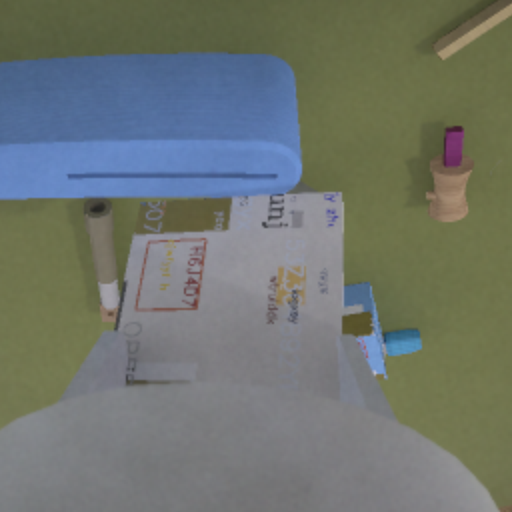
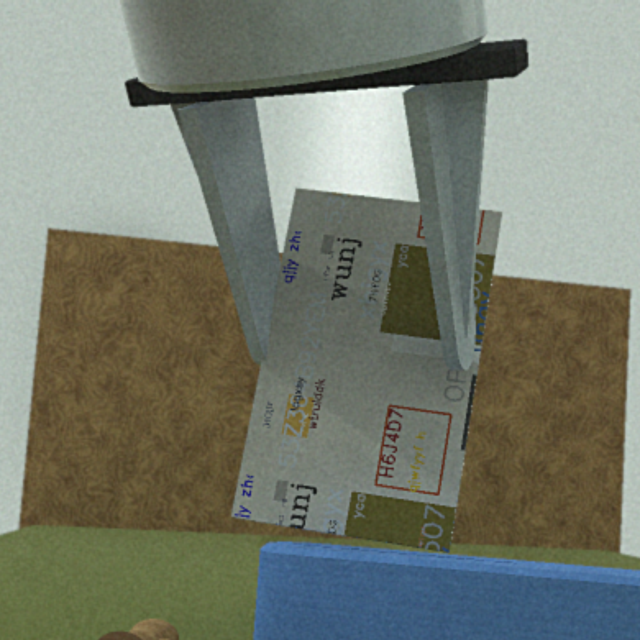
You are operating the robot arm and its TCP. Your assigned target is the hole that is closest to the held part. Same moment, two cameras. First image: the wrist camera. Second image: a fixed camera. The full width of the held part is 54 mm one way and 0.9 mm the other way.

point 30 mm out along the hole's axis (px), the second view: (407, 422)
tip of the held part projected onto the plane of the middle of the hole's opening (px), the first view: (238, 189)
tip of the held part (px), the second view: (338, 534)
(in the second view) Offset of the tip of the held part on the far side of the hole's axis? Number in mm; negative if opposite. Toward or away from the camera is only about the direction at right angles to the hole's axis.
11.3
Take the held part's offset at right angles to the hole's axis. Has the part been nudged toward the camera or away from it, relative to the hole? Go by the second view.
Away from it
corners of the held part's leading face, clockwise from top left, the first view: (145, 201), (336, 191), (336, 193), (146, 203)
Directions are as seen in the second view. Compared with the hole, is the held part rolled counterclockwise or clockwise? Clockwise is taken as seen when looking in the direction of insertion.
counterclockwise
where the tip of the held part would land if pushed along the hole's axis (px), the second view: (338, 546)
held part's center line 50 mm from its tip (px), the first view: (217, 379)
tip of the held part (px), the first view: (238, 197)
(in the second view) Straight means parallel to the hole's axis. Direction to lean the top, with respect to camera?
Toward the camera.
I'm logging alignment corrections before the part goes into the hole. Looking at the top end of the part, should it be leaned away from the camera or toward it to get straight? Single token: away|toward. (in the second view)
toward
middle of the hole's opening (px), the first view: (169, 175)
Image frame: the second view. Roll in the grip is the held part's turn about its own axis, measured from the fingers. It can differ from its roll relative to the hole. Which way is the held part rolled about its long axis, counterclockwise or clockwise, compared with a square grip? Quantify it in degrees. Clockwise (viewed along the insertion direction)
counterclockwise, 12°
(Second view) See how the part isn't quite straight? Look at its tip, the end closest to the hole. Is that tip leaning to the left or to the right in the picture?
Left
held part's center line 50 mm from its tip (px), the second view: (374, 335)
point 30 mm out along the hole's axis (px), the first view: (157, 268)
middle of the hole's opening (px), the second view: (399, 553)
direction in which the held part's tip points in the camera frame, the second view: [-0.16, 0.97, -0.17]
